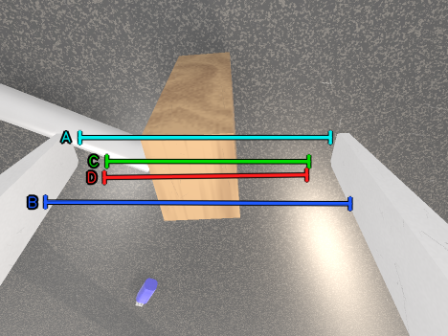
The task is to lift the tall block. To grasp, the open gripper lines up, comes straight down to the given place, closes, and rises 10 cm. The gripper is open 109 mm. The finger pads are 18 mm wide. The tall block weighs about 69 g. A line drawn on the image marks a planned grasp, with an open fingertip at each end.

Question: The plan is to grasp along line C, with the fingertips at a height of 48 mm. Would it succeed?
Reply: Yes.
